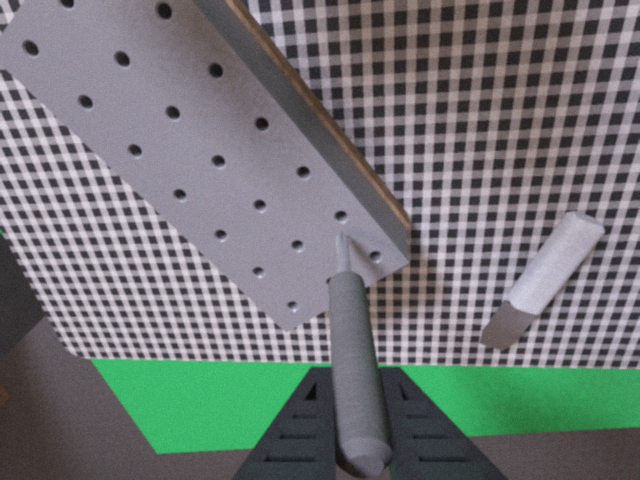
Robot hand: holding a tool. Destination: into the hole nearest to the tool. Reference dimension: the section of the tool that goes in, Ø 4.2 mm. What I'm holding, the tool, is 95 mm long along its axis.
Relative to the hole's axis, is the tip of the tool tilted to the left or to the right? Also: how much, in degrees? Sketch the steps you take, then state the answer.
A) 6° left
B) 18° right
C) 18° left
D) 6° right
Tip at (341, 230)
50 mm back along its center line: (349, 313)
If it were straight, that would be at (330, 318)
The difference has a component of 18.2 px to the right
At about 3.6 px/mm, that's 18.2 / 3.6 = 5.1 mm
Its back end leans asin(5.1 / 50) = 6° that way, so its tip points to the left
Final answer: A
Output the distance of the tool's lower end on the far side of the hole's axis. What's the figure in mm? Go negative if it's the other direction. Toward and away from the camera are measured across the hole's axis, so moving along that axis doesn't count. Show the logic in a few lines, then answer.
Tip at (341, 230), hole at (341, 217)
Gap along the axis ≈ 3.4 mm
Pushed straight in, it lands at (341, 226)
Its miss has a component of 9.2 px further from the camera
Scale that way ≈ 2.28 px/mm
Offset = 9.2 / 2.28 = 4.0 mm
Final answer: 4.0
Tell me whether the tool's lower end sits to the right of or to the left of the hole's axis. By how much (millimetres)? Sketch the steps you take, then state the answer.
Tip at (341, 230), hole at (341, 217)
Gap along the axis ≈ 3.4 mm
Pushed straight in, it lands at (341, 226)
Its miss has a component of 1.4 px to the right
Scale that way ≈ 2.6 px/mm
Offset = 1.4 / 2.6 = 0.5 mm
Final answer: 0.5 mm right
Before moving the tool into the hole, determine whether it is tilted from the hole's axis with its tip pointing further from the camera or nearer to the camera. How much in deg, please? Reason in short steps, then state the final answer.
If it were straight, the tool would be seen about 30° from end-on
It's seen about 27° from end-on
Its back end leans 30 - 27 = 3° nearer to the camera, so its tip points further from the camera
Final answer: 3° further
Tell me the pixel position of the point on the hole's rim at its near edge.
(342, 211)
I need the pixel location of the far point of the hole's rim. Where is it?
(340, 222)
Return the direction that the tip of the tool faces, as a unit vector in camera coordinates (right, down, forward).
[0.00, -0.48, 0.88]
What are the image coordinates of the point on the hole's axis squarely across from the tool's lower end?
(340, 221)
